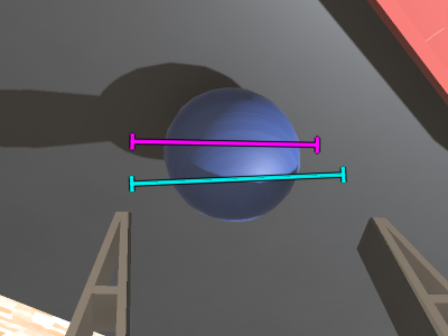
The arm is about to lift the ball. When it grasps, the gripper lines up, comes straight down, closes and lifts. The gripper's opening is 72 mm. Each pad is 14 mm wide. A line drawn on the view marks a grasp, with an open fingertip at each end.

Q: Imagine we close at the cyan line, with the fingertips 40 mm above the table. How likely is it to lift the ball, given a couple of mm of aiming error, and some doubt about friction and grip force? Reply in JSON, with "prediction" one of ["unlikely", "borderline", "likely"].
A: {"prediction": "likely"}
